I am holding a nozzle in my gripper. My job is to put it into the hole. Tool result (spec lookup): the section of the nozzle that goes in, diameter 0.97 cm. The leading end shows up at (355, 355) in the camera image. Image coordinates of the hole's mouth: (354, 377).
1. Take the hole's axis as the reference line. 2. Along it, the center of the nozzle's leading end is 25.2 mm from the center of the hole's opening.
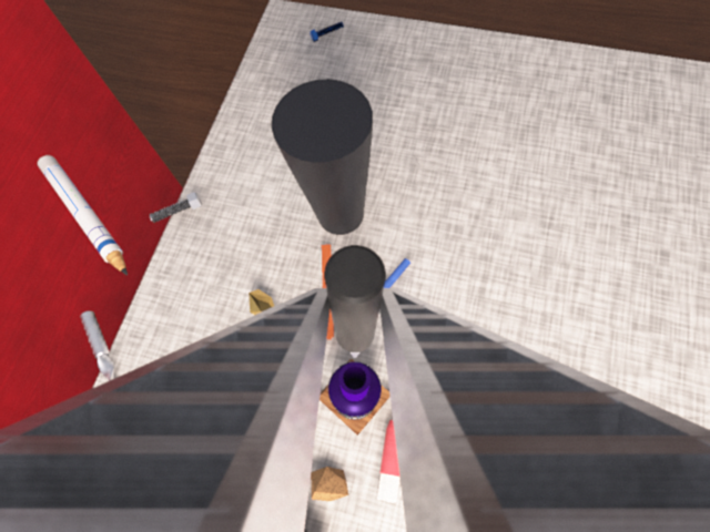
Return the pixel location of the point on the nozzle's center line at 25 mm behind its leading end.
(355, 345)
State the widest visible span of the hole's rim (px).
24
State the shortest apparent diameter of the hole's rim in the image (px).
23
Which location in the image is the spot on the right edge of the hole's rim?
(366, 377)
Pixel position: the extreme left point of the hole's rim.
(343, 377)
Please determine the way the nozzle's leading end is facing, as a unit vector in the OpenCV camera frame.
[0.00, 0.32, 0.95]
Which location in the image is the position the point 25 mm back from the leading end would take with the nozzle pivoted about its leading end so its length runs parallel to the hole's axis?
(354, 345)
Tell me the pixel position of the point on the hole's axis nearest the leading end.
(354, 371)
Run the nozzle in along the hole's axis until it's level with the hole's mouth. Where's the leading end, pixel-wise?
(355, 363)
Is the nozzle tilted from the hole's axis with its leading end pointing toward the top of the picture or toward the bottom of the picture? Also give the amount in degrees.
0°
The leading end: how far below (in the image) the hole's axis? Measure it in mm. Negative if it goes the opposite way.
-7
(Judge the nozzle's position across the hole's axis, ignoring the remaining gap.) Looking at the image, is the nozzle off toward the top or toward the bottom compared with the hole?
It's off toward the top of the image.
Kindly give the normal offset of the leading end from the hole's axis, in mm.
7
